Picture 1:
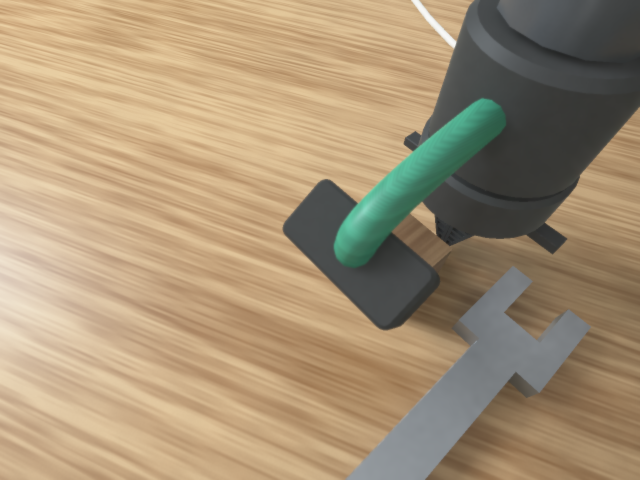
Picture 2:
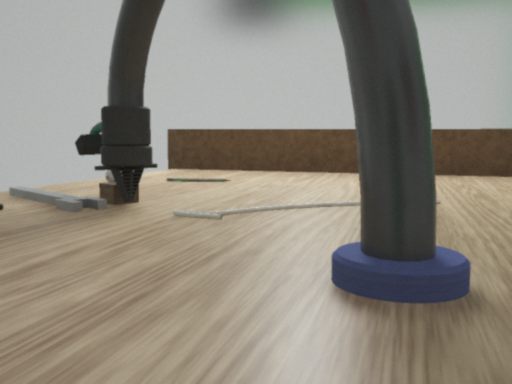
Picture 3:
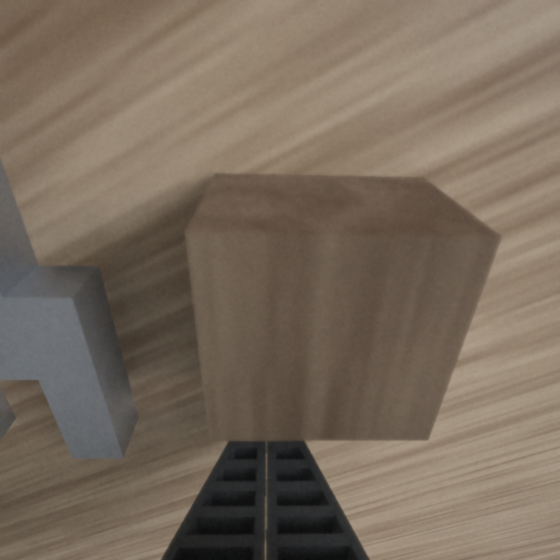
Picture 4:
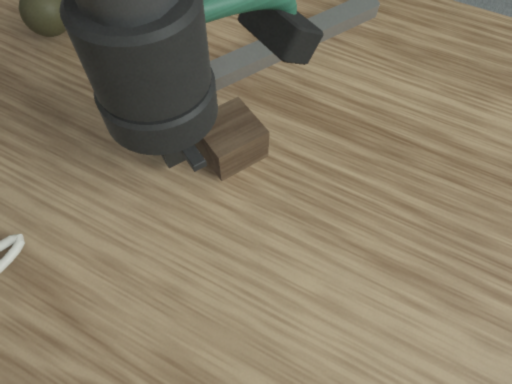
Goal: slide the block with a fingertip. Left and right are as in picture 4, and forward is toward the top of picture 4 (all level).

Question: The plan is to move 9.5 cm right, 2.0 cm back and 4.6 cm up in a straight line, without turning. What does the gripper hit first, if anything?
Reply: The block
